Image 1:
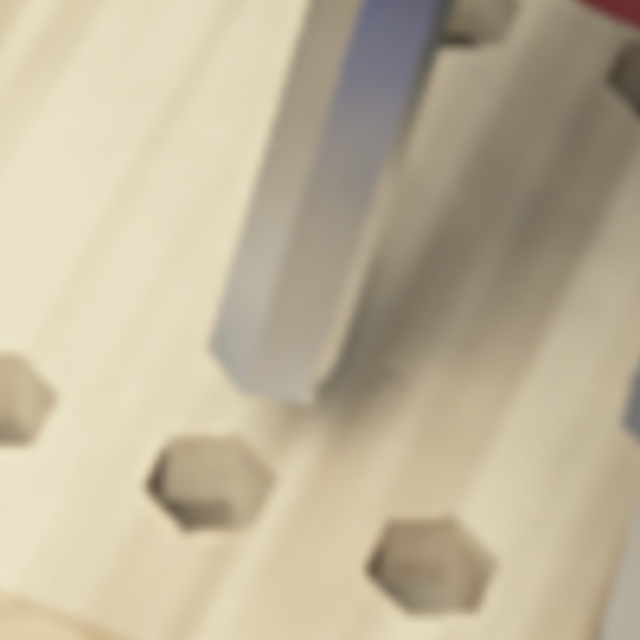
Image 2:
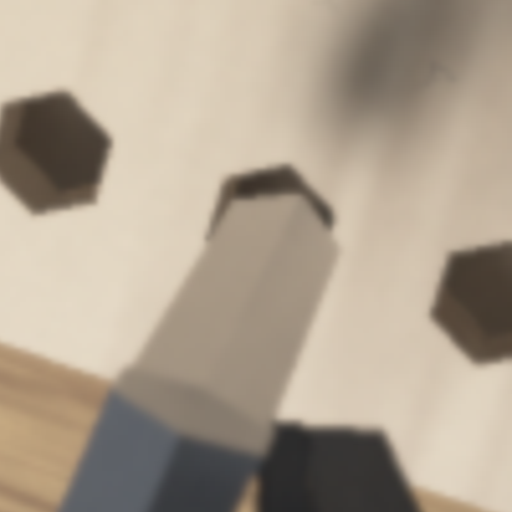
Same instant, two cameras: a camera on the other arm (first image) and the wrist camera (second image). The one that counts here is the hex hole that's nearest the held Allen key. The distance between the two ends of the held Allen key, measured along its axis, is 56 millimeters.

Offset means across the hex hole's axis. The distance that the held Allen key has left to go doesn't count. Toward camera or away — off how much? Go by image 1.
1 mm away from the camera.

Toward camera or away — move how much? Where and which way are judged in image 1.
1 mm toward the camera.

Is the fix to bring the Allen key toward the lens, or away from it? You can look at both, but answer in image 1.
Toward the lens, 1 mm.

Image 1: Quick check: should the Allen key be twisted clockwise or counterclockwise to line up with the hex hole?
counterclockwise

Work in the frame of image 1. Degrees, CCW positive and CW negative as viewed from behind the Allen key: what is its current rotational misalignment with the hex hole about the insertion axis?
-6°

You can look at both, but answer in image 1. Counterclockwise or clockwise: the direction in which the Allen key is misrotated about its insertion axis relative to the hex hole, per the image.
clockwise

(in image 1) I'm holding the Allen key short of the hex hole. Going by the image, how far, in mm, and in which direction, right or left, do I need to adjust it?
2 mm, left

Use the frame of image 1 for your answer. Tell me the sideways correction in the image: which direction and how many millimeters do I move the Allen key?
Left, 2 mm

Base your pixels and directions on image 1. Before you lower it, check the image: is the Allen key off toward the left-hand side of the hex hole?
No

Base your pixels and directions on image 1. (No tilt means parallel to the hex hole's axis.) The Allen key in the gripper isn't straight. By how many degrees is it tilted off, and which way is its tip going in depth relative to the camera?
3°, tip toward the camera

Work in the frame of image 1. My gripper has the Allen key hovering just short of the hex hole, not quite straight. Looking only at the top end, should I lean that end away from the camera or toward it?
Toward the camera.

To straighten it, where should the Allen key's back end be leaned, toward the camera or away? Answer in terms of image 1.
It should be leaned toward the camera.

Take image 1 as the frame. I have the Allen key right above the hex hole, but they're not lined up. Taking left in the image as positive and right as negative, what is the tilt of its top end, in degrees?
-6°

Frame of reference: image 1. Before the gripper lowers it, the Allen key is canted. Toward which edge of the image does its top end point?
Right
